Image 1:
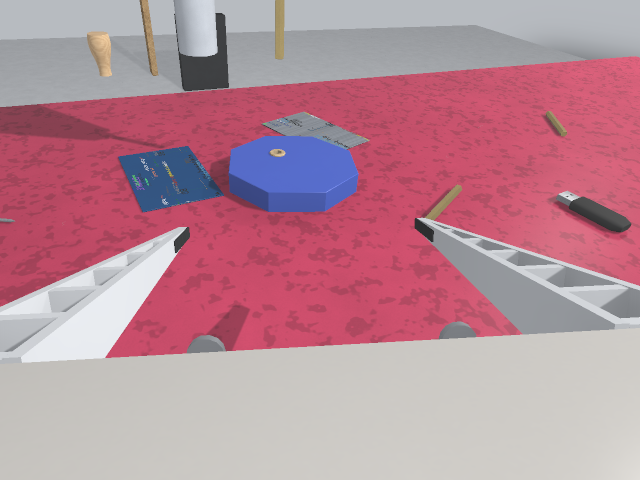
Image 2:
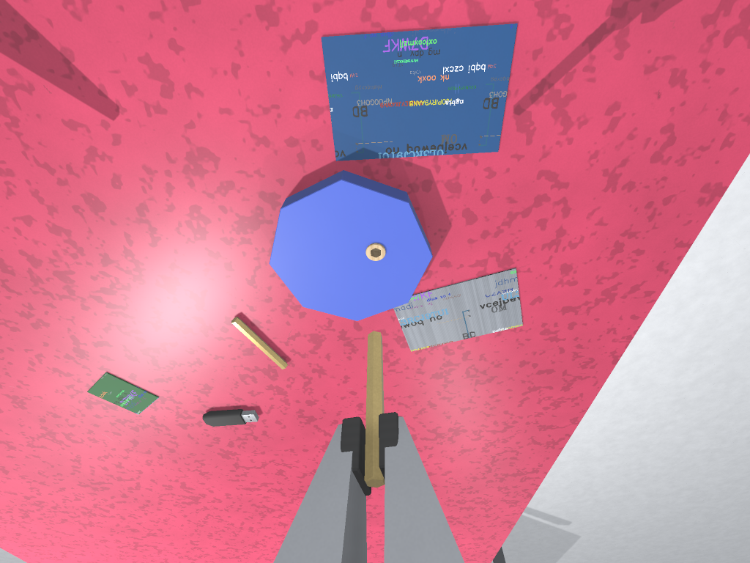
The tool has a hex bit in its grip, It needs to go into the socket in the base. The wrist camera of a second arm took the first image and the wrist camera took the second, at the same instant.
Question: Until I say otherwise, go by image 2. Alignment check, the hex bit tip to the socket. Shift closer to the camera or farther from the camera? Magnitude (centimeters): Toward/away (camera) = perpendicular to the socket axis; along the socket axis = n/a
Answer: closer, 0.04 cm

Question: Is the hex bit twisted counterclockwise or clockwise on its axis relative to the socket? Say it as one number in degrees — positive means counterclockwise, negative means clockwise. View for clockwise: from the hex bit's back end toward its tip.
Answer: 9

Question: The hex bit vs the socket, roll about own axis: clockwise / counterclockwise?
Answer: counterclockwise
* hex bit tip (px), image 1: (279, 58)
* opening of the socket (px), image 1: (277, 152)
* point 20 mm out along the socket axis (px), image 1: (277, 126)
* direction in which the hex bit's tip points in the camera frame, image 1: [-0.06, 0.81, 0.58]
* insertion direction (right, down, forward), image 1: [-0.06, 0.81, 0.58]
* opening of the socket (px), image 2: (375, 252)
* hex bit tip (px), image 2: (375, 335)
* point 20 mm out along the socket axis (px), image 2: (375, 272)
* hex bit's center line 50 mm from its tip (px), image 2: (375, 453)
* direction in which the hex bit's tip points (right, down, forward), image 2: [0.00, -0.59, 0.81]
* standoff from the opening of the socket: 6.67 cm
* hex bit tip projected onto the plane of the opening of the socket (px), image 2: (375, 253)
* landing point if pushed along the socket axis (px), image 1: (278, 152)

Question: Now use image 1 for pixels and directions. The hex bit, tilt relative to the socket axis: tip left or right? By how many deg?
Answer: 0°

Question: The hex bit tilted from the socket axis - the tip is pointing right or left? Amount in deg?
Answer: 0°
